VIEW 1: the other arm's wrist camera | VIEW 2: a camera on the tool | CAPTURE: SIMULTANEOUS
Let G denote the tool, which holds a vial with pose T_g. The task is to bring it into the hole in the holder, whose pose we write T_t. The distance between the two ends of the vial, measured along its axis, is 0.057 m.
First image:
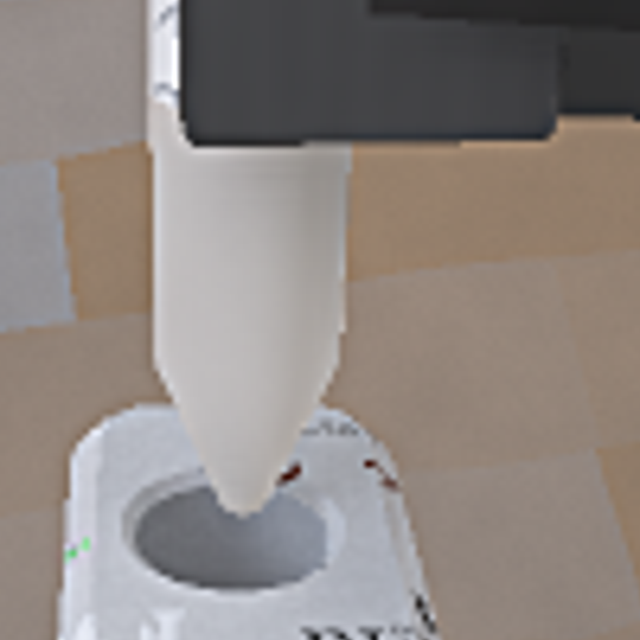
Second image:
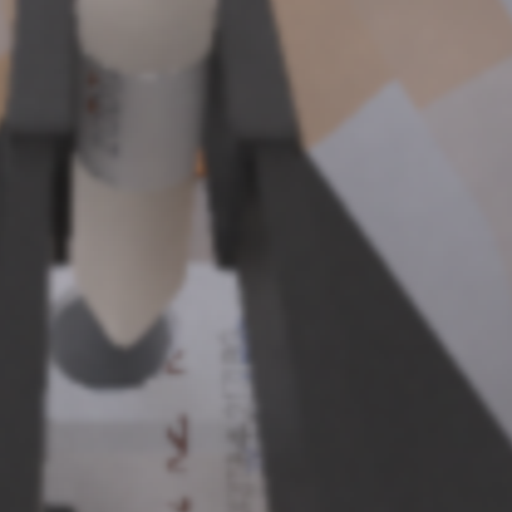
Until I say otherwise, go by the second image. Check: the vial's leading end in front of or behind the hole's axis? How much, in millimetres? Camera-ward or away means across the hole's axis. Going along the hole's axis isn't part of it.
0.9 mm in front
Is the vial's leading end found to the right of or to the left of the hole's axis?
right
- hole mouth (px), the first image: [232, 525]
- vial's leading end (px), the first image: [242, 503]
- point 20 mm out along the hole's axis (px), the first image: [242, 258]
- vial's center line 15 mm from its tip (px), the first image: [247, 302]
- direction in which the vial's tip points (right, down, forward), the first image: [0.00, 0.85, 0.52]
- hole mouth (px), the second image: [109, 332]
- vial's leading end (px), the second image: [124, 334]
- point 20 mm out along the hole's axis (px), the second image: [100, 207]
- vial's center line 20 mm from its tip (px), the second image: [132, 207]
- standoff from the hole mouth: 0.7 mm
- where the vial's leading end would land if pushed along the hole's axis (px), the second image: [124, 338]
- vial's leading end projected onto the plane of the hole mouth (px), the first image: [242, 512]
